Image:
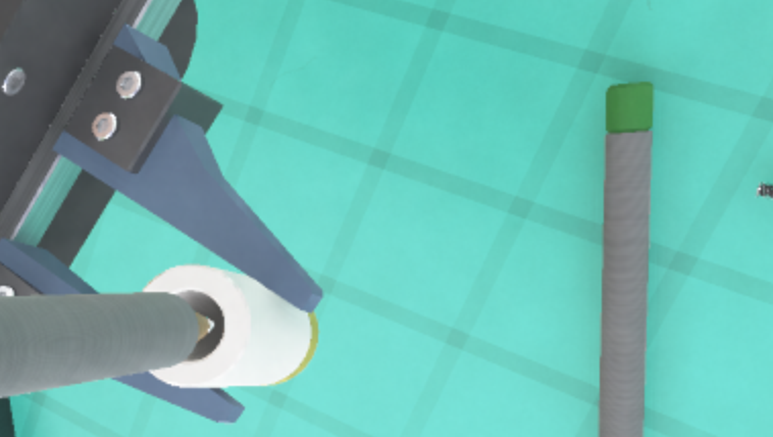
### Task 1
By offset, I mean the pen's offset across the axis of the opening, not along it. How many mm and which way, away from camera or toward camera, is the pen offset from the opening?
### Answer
4 mm toward the camera.
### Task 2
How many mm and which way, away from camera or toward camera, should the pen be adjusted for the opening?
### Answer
4 mm away from the camera.
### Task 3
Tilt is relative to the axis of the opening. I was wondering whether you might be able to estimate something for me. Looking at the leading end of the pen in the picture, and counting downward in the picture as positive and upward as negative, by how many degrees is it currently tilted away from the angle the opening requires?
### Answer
-4°
